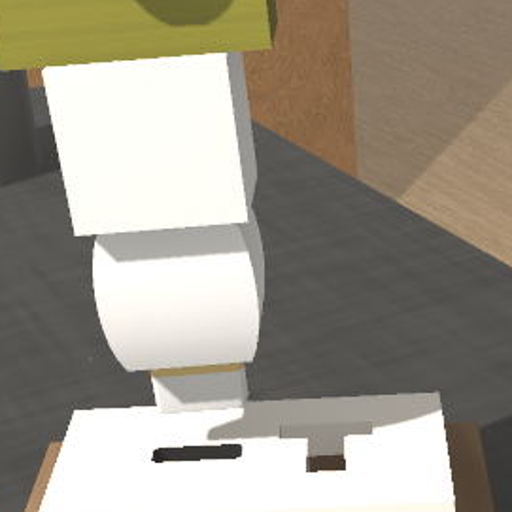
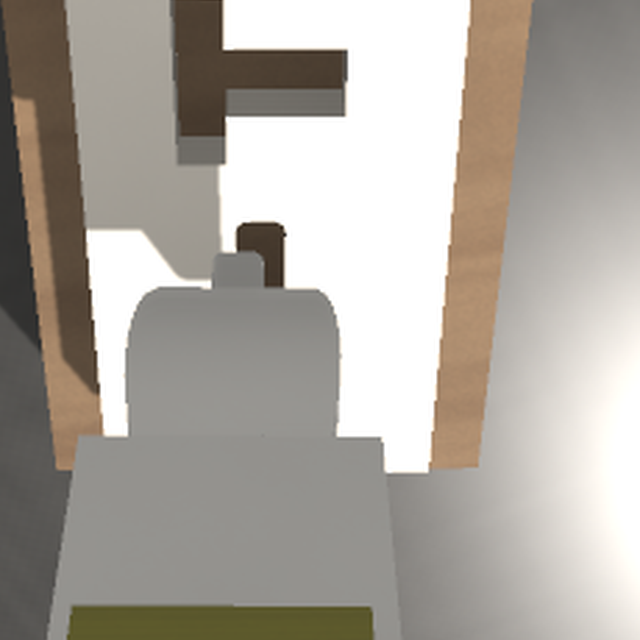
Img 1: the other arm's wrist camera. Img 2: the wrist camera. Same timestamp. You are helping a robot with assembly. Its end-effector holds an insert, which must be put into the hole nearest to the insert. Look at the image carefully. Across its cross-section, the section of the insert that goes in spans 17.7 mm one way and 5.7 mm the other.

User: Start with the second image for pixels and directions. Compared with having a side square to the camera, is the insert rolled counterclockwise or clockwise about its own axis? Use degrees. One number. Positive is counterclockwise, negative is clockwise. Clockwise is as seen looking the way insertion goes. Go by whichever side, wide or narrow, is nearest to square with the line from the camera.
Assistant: 1.6
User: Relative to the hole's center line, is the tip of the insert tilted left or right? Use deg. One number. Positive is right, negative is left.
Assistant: 0.5
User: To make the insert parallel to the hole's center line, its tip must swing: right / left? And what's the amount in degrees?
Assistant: Left, 0.5 deg
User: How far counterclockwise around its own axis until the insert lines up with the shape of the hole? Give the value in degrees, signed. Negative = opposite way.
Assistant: 0.5
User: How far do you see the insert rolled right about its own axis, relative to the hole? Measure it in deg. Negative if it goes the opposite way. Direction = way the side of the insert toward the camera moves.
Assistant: 0.5
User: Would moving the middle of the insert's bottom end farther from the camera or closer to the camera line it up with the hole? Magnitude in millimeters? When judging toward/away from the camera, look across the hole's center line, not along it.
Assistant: Farther, 2 mm
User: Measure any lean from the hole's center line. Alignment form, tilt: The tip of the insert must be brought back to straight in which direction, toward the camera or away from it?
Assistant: The tip must be brought back 2.2° away from the camera.
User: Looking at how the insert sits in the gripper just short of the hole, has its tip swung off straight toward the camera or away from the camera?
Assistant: Its tip has swung 2.2° toward the camera.
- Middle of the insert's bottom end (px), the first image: x=203, y=404
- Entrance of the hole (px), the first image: x=197, y=453
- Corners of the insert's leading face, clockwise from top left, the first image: x=163, y=401, x=247, y=395, x=245, y=408, x=159, y=414
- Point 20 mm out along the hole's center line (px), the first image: x=186, y=363
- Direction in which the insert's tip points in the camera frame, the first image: [0.07, 0.87, 0.49]
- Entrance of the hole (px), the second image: x=260, y=289
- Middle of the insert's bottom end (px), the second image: x=238, y=315
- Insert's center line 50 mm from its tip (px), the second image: x=230, y=625
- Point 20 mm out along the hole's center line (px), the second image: x=261, y=381
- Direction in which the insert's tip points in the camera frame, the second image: [0.01, -0.68, 0.74]
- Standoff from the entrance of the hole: 9 mm
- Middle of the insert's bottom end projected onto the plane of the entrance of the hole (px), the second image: x=239, y=274
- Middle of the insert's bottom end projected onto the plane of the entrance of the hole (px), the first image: x=208, y=445
